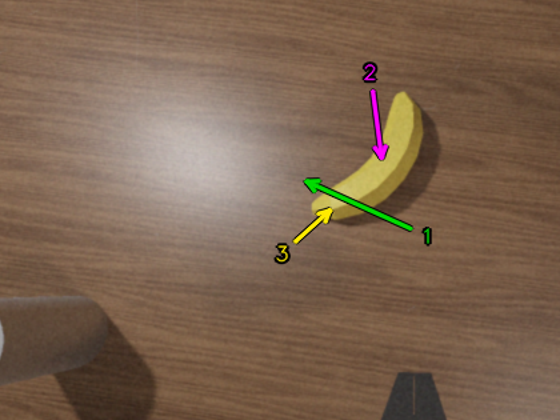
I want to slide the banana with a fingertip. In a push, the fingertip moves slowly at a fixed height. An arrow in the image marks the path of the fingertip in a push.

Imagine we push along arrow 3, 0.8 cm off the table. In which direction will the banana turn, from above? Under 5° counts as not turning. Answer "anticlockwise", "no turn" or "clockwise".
no turn
